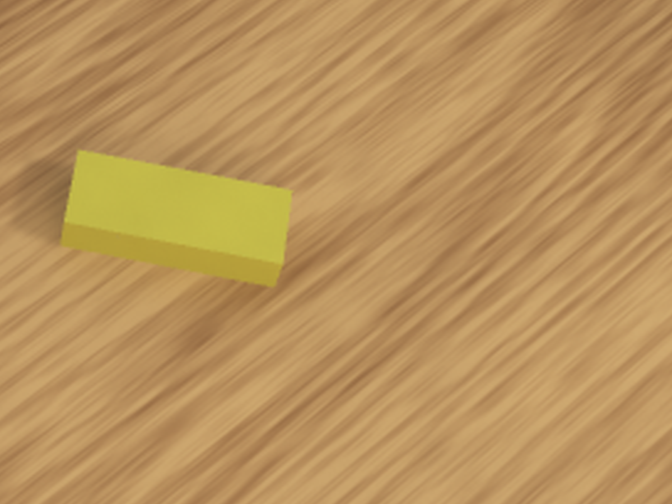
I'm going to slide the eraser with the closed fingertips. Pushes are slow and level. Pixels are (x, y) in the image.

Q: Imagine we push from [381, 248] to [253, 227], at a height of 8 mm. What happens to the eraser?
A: It slides along with almost no turn.
